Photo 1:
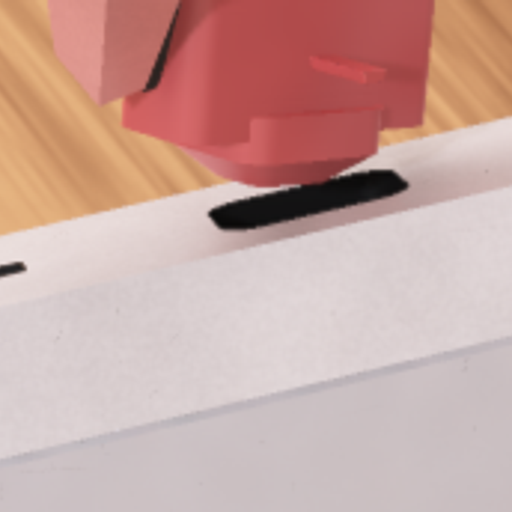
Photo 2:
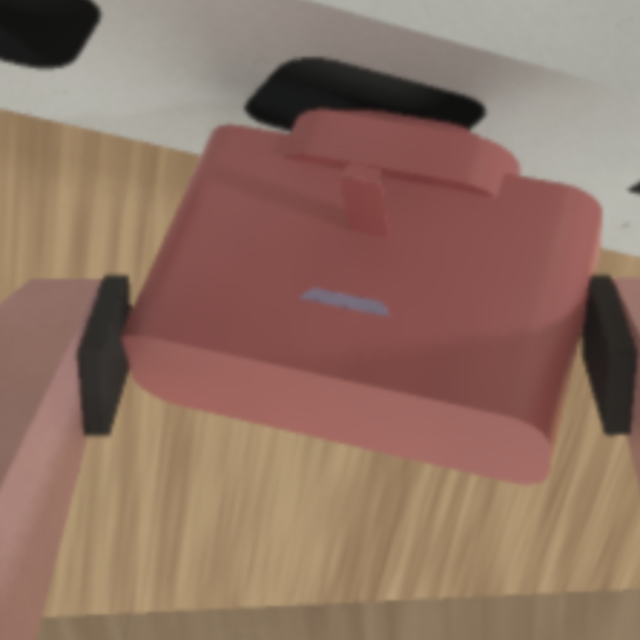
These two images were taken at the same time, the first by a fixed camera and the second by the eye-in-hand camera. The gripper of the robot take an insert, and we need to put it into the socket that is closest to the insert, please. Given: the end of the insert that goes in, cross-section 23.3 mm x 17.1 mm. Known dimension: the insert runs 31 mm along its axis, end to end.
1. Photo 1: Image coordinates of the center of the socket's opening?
(307, 199)

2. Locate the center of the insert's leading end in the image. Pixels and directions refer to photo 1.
(270, 177)

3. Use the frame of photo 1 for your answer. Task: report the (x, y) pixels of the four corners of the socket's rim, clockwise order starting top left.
(201, 208), (387, 164), (416, 190), (225, 235)

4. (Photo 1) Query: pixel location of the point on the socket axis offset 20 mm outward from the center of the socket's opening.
(274, 37)

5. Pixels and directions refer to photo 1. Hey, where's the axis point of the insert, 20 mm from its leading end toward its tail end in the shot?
(284, 9)

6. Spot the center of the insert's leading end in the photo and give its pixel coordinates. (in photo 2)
(418, 144)

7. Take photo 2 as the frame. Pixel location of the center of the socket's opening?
(364, 111)

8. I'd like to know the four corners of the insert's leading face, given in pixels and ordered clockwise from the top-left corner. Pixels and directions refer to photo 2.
(358, 108), (474, 128), (477, 179), (366, 159)

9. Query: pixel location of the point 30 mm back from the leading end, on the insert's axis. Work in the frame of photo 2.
(333, 400)

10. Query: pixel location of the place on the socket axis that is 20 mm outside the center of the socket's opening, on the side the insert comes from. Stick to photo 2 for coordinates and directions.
(355, 287)

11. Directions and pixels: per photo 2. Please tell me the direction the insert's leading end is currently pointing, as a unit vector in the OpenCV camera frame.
[0.28, -0.78, 0.56]

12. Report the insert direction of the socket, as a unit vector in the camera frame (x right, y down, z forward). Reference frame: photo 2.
[0.04, -0.90, 0.44]

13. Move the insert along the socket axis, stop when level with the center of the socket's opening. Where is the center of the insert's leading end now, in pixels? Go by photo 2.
(420, 105)

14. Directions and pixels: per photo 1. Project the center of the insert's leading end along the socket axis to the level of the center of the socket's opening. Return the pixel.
(278, 214)

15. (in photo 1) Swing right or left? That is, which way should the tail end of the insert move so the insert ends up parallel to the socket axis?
left

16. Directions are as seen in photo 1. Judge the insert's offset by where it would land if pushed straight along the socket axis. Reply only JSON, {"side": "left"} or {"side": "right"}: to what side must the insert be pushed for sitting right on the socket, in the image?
{"side": "right"}

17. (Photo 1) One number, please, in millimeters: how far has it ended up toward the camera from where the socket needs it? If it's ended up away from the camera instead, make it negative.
+5 mm

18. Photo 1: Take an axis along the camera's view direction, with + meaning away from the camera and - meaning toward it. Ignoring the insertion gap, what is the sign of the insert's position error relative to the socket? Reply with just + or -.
-

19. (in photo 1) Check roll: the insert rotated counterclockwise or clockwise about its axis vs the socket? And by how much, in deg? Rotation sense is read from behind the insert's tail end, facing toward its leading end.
counterclockwise, 32°

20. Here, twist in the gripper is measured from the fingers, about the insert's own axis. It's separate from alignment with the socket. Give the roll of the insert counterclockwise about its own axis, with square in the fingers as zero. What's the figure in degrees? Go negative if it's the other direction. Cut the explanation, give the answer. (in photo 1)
6

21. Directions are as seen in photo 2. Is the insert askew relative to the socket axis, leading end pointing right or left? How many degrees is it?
right, 14°

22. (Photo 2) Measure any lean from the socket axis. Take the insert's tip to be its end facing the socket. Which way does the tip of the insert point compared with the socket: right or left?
Right
